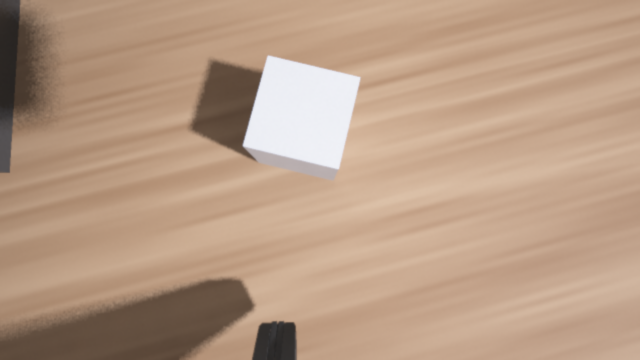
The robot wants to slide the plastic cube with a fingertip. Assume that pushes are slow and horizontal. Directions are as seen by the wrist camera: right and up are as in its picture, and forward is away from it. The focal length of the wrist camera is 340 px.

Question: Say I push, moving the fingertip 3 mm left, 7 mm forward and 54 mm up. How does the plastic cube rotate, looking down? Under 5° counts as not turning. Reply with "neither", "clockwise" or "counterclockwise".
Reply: clockwise

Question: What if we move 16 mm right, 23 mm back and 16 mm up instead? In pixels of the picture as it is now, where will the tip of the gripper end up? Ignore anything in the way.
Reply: (342, 303)
